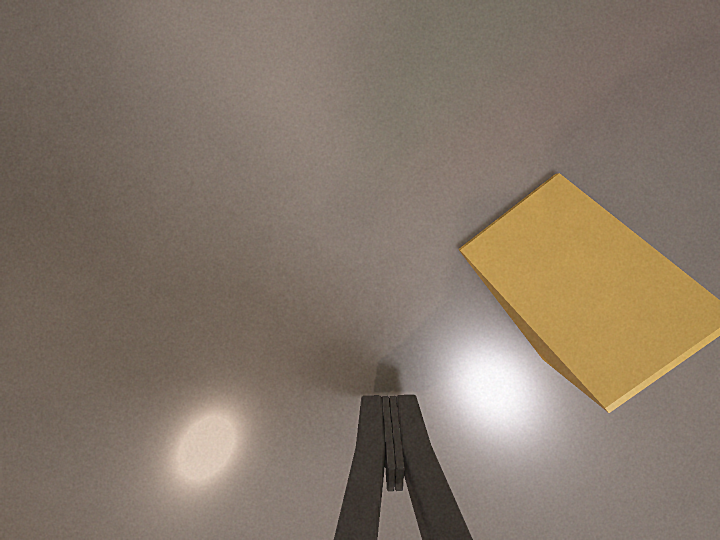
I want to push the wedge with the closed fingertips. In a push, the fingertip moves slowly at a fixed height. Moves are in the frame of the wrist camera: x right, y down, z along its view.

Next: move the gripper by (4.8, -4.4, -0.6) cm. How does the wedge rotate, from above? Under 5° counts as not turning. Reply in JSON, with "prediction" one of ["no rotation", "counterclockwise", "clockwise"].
{"prediction": "clockwise"}

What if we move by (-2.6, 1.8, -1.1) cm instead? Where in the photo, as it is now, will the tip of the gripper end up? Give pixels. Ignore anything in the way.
(314, 472)

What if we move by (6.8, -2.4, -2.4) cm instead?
(614, 356)
